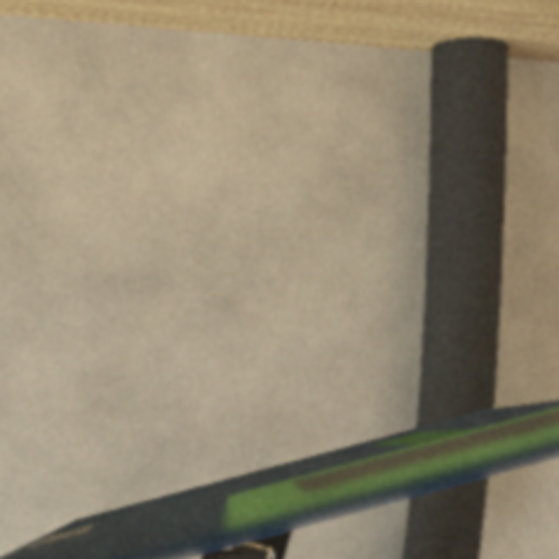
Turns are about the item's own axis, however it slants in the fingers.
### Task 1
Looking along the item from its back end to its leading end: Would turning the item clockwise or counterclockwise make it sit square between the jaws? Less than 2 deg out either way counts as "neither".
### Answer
Clockwise

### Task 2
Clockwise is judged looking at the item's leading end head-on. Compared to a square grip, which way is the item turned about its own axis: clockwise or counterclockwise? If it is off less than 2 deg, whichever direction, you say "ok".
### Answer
Clockwise

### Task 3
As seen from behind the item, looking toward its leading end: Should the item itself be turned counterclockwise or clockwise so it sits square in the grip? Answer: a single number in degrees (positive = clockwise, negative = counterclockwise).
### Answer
16

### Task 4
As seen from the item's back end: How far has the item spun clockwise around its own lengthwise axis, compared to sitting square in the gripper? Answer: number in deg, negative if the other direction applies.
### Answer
-16
